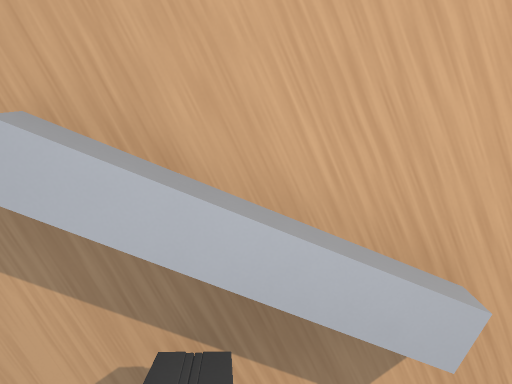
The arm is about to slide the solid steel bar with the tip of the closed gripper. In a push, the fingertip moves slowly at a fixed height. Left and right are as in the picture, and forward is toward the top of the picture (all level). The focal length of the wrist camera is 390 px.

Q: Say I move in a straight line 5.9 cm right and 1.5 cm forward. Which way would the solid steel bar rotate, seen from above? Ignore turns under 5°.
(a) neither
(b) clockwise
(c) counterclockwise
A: c
